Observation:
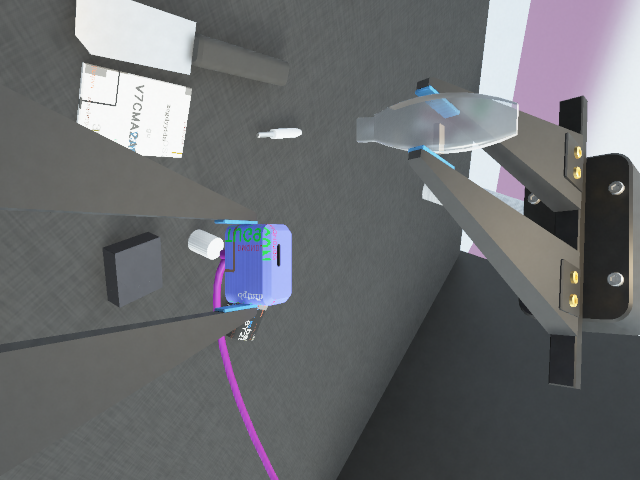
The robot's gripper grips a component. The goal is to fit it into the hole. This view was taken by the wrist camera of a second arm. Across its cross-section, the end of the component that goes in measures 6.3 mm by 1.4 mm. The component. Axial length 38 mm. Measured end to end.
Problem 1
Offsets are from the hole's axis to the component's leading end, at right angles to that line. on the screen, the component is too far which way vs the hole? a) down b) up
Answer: b

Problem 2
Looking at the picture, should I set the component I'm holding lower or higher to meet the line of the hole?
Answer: lower

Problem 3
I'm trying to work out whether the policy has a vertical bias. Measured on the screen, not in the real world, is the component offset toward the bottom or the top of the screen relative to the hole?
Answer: Top

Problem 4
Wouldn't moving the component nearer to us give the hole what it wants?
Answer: No

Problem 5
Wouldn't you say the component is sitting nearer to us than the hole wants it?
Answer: Yes

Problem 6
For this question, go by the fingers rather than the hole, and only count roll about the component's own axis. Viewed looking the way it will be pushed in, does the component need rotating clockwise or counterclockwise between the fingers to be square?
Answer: clockwise

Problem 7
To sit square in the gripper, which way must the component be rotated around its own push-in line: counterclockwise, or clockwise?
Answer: It must be rotated clockwise, by 21 degrees.

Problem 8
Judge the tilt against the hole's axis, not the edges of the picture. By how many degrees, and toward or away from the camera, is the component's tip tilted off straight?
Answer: 2 degrees, toward the camera.

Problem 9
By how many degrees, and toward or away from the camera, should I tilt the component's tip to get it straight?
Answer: 2 degrees, away from the camera.

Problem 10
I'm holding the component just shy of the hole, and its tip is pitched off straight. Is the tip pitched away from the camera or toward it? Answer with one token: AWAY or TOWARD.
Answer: TOWARD

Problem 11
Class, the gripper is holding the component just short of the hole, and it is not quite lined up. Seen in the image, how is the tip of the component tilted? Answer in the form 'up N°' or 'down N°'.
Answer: up 3°

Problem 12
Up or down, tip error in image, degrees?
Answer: Up 3°

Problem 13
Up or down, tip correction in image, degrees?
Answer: Down 3°
